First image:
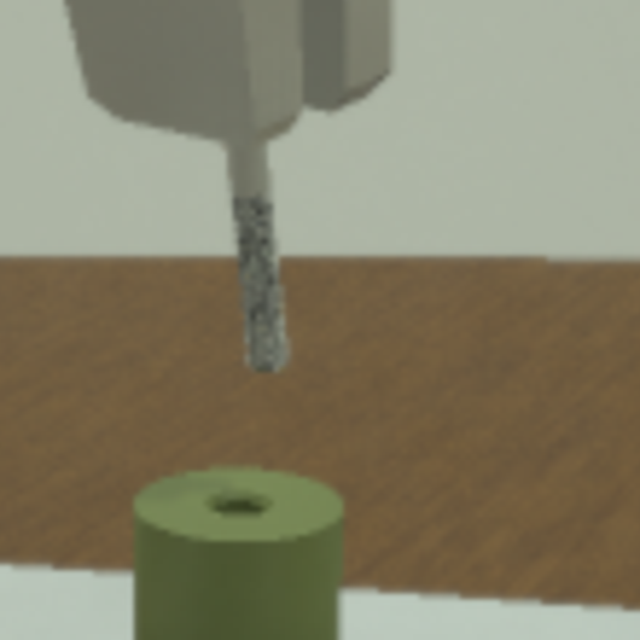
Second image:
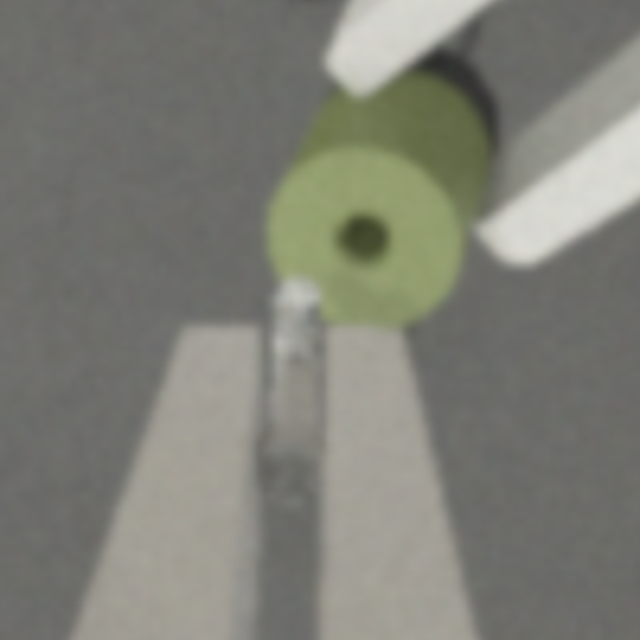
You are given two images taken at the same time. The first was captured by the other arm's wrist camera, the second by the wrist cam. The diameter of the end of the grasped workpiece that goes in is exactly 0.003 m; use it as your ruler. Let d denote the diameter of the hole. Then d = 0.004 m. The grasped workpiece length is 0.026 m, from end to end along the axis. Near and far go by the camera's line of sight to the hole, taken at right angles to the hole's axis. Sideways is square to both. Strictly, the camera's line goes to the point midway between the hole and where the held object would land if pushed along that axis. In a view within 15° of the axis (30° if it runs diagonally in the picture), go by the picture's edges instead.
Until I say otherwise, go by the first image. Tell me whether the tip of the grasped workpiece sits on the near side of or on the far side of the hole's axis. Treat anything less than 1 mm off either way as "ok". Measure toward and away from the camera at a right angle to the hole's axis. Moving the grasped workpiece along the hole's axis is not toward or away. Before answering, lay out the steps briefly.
The first image: tip at (268, 364), hole at (239, 503)
The second image: tip at (299, 295), hole at (363, 240)
Let g be the gap along the axis, d the offset away from the first image's camera, and s the offset to the right in the first image
s ≈ 1.9 mm
In the first image it looks 10.0 mm out along the axis: 0.94 g + 0.34 d = 10.0
In the second image it looks 5.5 mm out along the axis: 0.45 g + 0.8 d - 0.4 s = 5.5
Solving: g = 9.8 mm, d = 2.3 mm
Answer: Far side
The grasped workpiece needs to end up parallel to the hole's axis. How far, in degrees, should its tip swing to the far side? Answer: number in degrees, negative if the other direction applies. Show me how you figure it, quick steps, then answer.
If it were straight, the grasped workpiece would be seen about 73° from end-on
It's seen about 65° from end-on
Its tail end leans 73 - 65 = 8° to the near side, so its tip points to the far side
Answer: -8
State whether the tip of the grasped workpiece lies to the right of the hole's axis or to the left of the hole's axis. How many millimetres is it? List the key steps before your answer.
Tip at (268, 364), hole at (239, 503)
Gap along the axis ≈ 9.8 mm
Pushed straight in, it lands at (265, 492)
Its miss has a component of 26.4 px right
Scale that way ≈ 13.77 px/mm
Offset = 26.4 / 13.77 = 1.9 mm
Answer: 1.9 mm right
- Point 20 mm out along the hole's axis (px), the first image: (244, 233)
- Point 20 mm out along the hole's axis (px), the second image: (312, 361)
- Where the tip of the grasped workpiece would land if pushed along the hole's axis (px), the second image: (324, 239)
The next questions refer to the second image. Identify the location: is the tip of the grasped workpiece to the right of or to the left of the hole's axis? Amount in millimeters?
2.8 mm left
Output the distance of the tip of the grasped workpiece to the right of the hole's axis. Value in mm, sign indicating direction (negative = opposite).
-2.8
